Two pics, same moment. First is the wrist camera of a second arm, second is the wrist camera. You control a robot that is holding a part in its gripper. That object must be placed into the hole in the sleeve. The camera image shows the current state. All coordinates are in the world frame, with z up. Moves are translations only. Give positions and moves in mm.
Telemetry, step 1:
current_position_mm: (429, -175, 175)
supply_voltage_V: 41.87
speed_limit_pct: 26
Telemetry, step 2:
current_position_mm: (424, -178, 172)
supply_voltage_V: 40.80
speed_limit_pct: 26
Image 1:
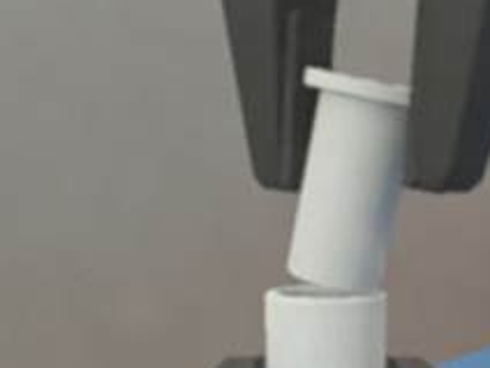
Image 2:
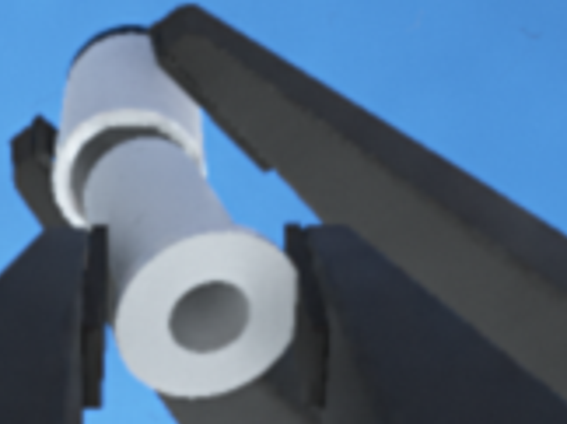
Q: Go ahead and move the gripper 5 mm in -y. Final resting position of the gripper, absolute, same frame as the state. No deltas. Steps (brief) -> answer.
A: Now at (424, -178, 172)
Move by (0, -5, 0)
x: 424 + 0 = 424
y: -178 - 5 = -183
z: 172 + 0 = 172
So: (424, -183, 172)
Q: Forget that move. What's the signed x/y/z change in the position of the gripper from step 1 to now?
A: (-5, -3, -3)
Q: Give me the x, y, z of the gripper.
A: (424, -178, 172)
